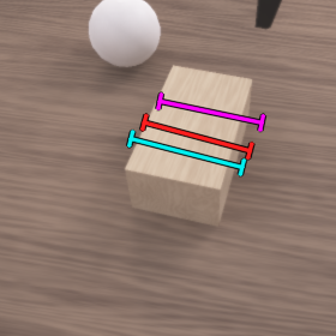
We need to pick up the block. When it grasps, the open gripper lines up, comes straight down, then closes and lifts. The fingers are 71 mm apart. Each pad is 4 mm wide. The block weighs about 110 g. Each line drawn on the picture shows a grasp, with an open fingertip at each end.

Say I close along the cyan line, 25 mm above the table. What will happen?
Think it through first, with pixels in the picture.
Open fingertips: (130, 138) and (242, 167)
Way in: clear.
The fingers overlap it by 13 mm from their tips.
Width at the pads: 53 mm
Once gripped, the pads press on it head-on.
Weight: about 110 g
Center of mass: (194, 140), 16 mm horizontally from the middle of where it's gripped
The pads can hold that.
Answer: It's held firmly, and lifts cleanly.
